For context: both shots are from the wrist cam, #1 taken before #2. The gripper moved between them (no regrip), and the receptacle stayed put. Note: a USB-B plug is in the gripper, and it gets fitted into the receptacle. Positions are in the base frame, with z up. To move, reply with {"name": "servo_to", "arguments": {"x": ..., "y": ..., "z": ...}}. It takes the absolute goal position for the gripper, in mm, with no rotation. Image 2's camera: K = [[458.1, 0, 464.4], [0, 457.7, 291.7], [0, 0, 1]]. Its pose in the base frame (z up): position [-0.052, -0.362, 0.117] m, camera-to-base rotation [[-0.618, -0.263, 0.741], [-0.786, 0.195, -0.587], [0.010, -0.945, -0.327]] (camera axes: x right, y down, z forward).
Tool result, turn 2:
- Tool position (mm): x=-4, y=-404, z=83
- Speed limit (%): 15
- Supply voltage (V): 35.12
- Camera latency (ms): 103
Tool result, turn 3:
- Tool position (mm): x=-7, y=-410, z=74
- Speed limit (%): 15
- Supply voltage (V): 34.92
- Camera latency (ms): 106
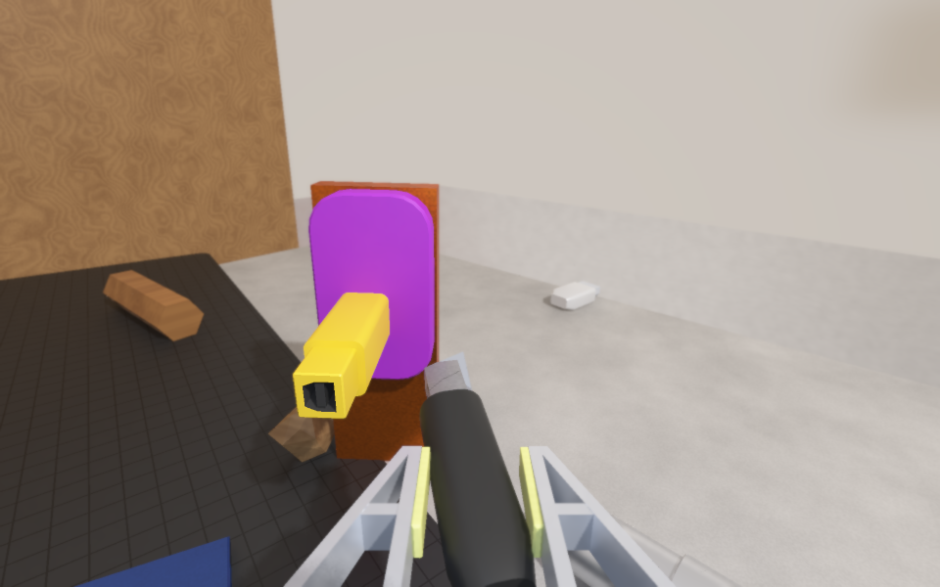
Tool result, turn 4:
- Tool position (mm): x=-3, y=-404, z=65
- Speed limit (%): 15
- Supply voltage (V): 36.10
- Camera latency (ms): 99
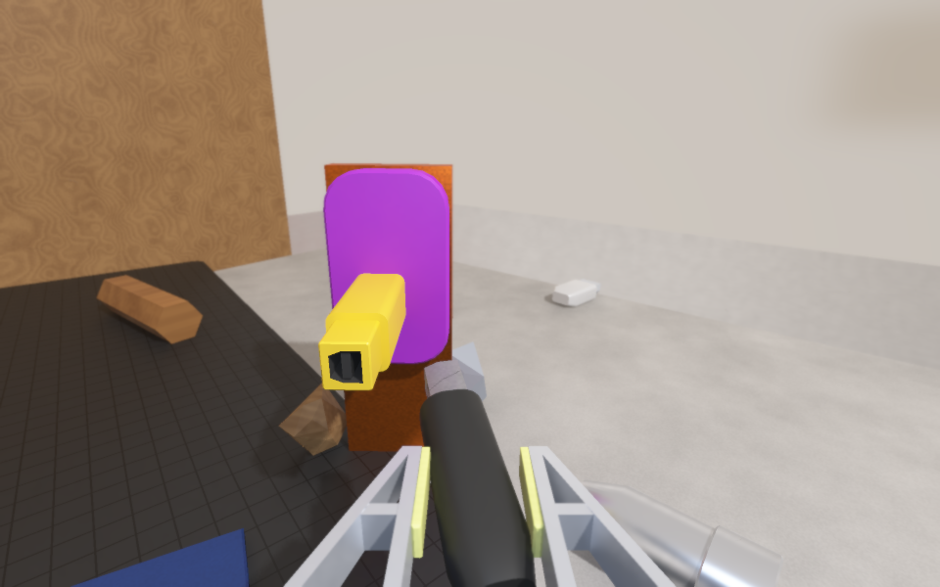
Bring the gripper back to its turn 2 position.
{"name": "servo_to", "arguments": {"x": -4, "y": -404, "z": 83}}
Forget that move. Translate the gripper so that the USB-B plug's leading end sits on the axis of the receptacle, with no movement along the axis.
{"name": "servo_to", "arguments": {"x": 11, "y": -387, "z": 65}}
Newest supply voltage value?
36.10 V
